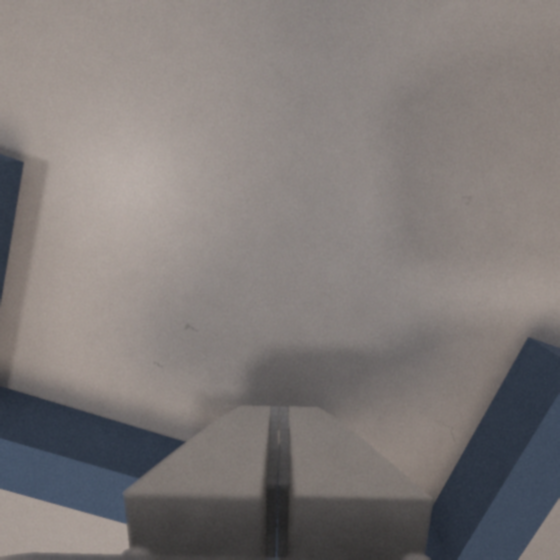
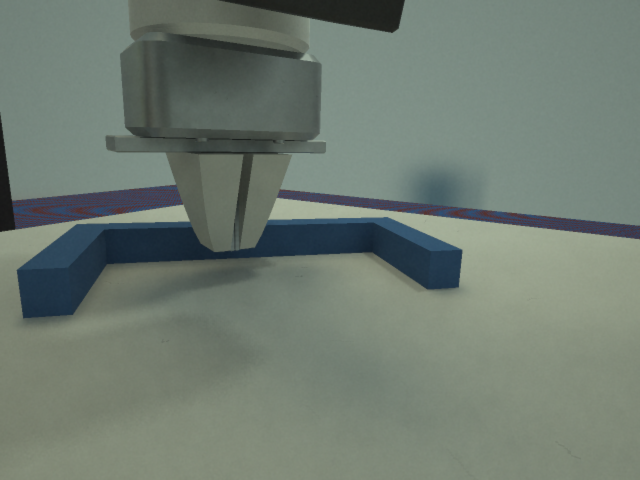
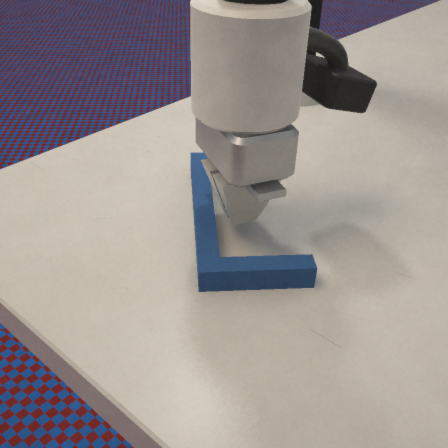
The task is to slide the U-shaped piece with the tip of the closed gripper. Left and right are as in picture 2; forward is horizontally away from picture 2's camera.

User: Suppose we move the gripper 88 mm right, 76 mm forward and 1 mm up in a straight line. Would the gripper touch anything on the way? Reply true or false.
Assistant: true
